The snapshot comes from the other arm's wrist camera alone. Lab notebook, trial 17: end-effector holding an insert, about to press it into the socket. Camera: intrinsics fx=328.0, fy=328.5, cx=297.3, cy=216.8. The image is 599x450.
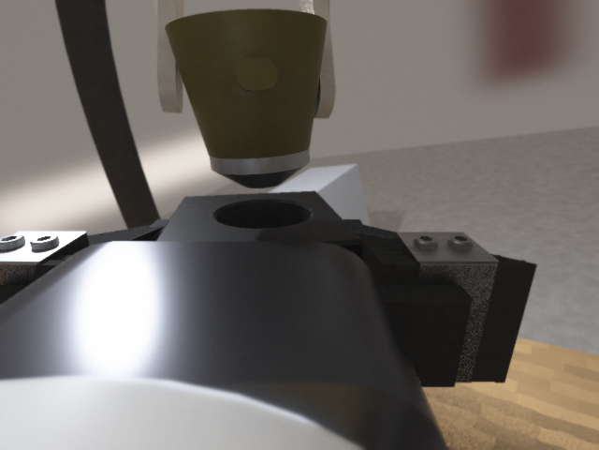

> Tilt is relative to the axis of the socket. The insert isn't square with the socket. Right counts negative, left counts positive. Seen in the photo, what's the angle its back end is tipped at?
3°
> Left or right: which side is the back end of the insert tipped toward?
Left
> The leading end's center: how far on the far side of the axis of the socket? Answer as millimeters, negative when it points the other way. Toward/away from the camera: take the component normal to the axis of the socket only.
-3.7
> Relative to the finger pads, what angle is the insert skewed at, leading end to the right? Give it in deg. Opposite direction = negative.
6
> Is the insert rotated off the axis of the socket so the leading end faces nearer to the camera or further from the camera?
Further
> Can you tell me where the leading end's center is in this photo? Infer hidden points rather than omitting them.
(262, 183)
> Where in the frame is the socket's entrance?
(264, 211)
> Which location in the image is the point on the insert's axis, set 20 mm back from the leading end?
(256, 120)
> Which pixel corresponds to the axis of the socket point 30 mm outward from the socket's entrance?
(260, 122)
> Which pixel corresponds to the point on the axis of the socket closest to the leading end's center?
(262, 181)
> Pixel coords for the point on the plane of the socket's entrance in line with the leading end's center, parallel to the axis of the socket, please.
(264, 214)
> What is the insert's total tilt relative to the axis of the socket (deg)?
4
